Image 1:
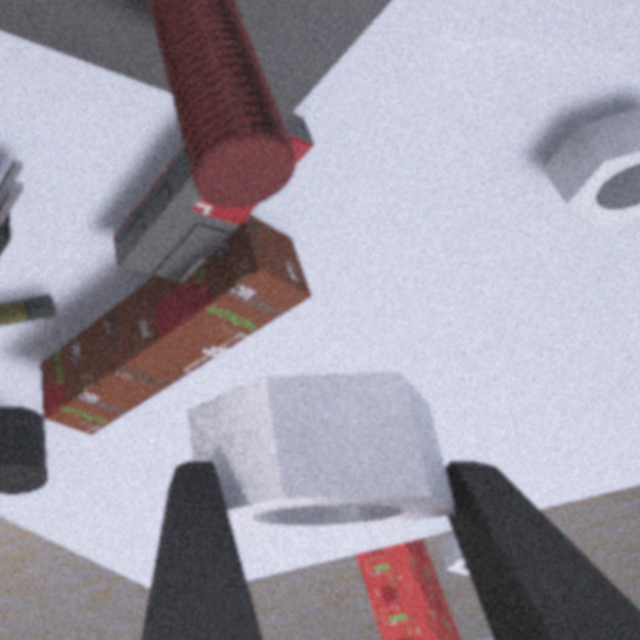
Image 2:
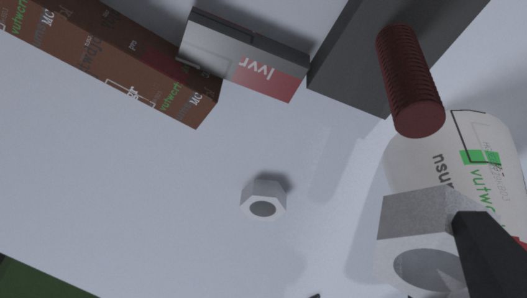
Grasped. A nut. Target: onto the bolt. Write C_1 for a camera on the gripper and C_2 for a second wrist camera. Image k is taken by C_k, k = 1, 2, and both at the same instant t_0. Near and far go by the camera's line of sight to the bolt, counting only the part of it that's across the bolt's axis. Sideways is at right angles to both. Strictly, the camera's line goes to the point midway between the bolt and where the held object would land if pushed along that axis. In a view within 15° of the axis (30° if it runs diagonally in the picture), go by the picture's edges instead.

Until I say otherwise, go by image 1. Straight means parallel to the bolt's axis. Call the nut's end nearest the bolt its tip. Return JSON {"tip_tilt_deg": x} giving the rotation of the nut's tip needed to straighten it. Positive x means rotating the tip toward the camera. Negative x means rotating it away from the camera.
{"tip_tilt_deg": -12.9}
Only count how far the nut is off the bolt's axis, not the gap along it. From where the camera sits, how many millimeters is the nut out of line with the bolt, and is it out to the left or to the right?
1.6 mm, to the left
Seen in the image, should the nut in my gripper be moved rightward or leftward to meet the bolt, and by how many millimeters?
Rightward, 1.6 mm
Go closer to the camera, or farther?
Closer.
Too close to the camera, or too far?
Too far.
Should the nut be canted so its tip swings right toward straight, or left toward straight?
Left
